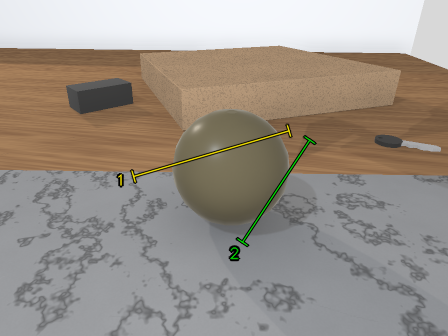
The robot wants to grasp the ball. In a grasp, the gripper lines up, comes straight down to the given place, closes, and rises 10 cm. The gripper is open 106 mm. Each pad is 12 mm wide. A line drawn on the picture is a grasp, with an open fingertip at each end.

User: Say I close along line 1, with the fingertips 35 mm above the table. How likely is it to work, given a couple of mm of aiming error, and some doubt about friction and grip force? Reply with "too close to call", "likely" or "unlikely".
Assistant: likely
